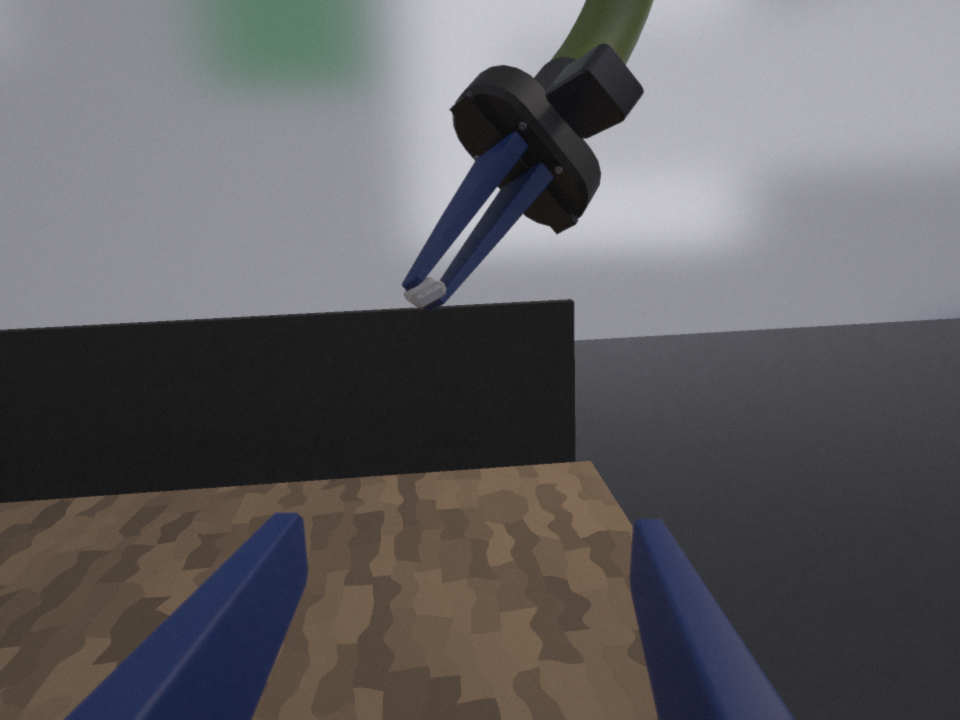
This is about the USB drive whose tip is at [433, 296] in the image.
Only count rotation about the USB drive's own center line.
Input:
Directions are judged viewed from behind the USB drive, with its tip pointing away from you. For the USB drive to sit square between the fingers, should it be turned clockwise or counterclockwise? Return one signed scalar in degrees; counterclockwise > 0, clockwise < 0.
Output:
-16

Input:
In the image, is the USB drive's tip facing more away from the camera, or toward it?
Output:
Toward

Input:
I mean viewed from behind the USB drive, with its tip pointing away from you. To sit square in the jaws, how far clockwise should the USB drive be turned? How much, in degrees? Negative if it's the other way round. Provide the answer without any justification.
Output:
16

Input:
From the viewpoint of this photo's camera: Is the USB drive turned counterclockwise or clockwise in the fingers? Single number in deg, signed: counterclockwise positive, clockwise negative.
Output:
-16

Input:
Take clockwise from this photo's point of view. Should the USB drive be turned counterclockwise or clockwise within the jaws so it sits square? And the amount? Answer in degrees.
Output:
Counterclockwise, 16°
